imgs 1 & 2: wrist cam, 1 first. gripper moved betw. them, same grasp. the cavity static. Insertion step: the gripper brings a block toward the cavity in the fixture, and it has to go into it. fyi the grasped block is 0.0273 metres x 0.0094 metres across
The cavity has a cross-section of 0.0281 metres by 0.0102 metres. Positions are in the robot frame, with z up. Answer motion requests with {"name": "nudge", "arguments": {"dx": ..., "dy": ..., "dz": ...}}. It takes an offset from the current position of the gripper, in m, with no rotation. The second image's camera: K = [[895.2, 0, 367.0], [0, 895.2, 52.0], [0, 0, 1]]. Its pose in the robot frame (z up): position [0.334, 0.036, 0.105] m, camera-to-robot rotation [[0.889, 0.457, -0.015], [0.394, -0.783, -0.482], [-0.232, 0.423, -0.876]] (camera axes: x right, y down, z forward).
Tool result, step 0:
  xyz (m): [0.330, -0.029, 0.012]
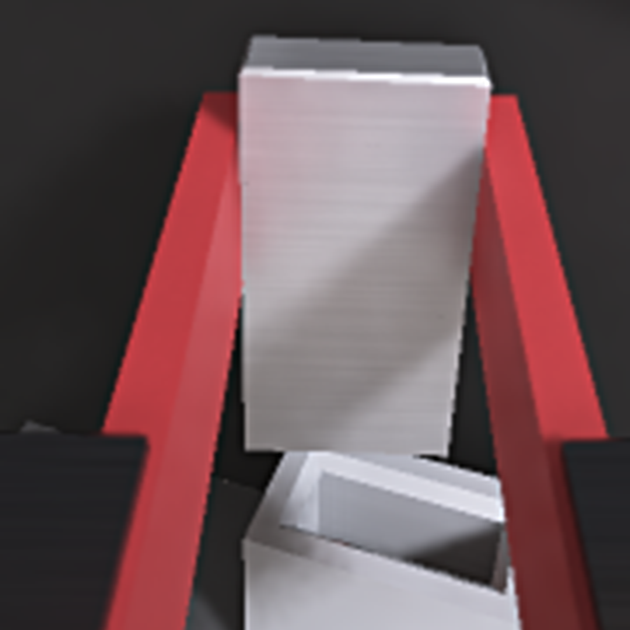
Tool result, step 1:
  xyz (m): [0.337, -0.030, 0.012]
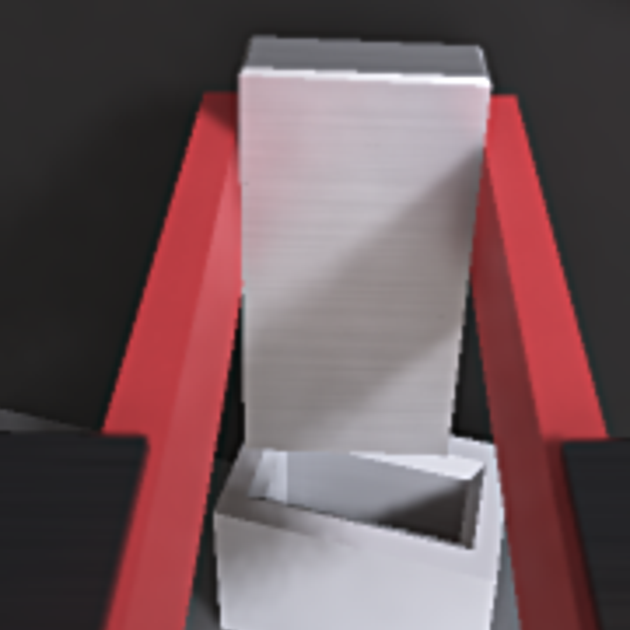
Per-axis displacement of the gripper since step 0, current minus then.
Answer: [0.007, -0.001, 0.000]
